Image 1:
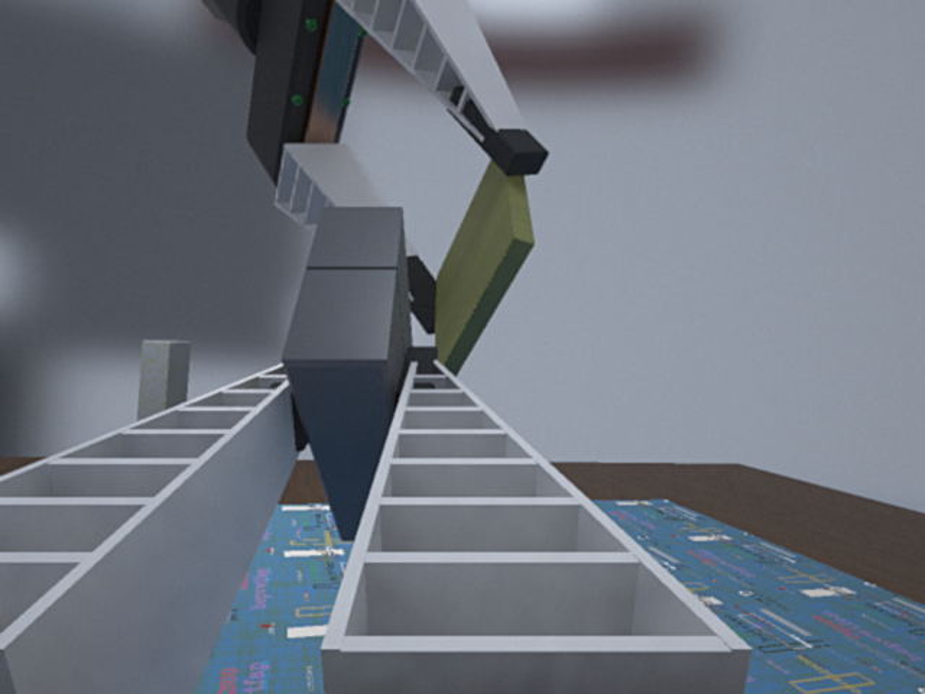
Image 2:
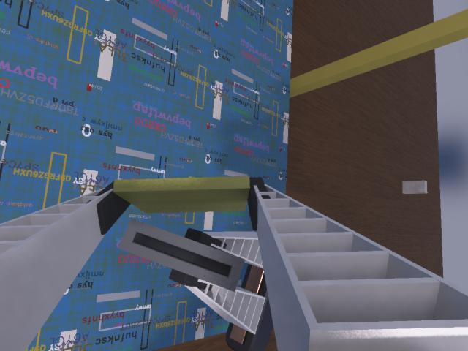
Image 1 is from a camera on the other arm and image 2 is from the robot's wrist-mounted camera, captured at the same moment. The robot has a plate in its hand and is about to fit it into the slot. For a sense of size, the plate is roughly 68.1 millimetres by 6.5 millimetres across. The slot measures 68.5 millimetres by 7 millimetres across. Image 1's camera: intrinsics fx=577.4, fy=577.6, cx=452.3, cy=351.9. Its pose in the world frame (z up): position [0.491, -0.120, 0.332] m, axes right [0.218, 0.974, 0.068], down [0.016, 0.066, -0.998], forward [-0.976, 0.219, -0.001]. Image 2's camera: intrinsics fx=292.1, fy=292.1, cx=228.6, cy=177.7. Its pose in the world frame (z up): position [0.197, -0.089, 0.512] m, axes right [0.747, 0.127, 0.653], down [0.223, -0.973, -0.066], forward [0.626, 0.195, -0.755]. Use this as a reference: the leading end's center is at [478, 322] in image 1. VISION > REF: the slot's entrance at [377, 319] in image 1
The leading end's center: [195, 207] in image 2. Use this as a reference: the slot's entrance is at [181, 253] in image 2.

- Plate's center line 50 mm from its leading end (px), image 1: [474, 229]
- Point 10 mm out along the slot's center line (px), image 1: [380, 298]
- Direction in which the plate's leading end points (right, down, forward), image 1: [0.00, 0.74, -0.68]
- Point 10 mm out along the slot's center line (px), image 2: [178, 252]
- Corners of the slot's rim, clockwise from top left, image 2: [136, 231], [231, 266], [227, 276], [132, 241]
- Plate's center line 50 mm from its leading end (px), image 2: [184, 188]
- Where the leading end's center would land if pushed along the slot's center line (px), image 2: [195, 207]
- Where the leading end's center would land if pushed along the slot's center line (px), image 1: [478, 323]
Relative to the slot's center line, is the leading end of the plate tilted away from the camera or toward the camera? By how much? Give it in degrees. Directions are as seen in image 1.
0°
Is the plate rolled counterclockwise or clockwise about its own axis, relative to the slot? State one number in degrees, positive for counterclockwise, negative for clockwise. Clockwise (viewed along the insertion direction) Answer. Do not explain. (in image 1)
21
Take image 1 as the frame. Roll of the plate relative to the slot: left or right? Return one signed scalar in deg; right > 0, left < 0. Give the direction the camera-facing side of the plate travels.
21
